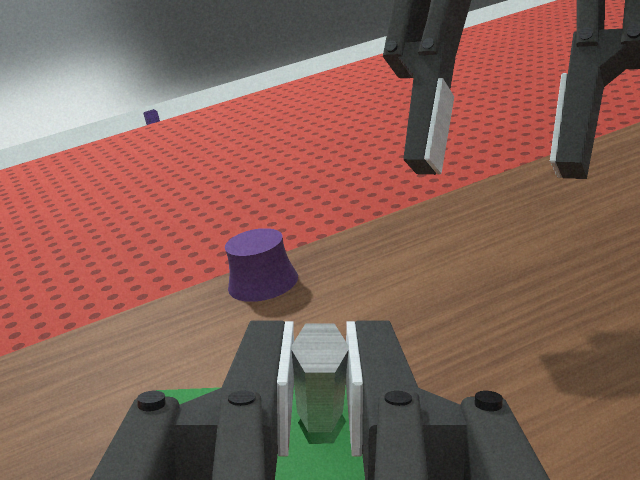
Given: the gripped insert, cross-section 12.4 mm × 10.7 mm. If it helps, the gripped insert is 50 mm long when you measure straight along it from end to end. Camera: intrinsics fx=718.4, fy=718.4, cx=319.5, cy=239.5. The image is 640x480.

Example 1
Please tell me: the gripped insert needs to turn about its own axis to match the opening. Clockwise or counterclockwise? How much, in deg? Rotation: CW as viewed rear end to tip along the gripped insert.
clockwise, 2°
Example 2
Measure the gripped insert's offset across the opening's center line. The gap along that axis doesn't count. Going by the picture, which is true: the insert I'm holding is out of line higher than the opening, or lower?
higher
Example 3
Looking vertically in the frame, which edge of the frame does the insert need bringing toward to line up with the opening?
The bottom edge
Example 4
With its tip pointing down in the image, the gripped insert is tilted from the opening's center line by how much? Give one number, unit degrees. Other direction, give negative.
-1
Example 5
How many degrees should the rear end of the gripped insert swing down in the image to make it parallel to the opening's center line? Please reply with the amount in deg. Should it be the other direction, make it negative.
-1
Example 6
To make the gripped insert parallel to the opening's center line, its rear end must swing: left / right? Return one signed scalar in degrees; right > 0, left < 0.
-13
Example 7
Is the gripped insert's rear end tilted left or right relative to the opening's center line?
right
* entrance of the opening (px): (321, 422)
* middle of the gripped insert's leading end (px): (320, 412)
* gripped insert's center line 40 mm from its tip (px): (320, 363)
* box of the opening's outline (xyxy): [299, 400, 344, 443]
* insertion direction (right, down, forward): [0.22, 0.48, 0.85]
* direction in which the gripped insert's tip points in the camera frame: [0.00, 0.48, 0.88]
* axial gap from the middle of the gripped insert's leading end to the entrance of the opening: 6 mm
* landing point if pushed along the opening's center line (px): (325, 418)
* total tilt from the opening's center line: 13°
